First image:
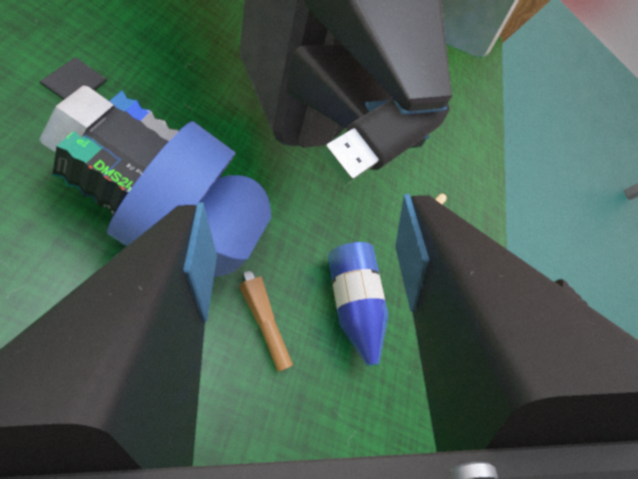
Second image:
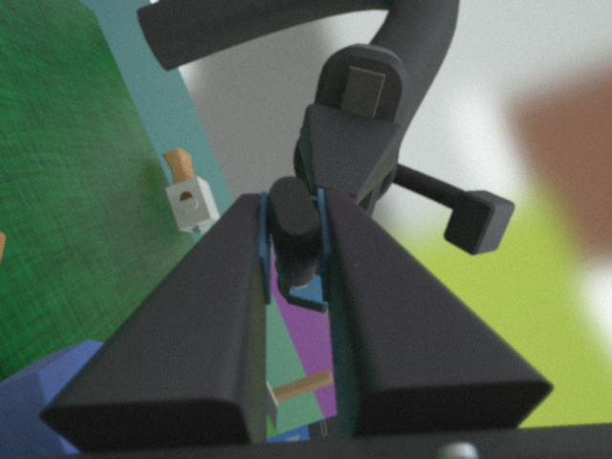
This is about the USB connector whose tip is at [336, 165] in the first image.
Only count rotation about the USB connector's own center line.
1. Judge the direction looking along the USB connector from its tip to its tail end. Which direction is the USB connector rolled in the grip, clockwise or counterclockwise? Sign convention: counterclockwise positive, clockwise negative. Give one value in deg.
-16
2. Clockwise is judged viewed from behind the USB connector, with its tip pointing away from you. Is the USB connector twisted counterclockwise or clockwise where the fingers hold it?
Counterclockwise
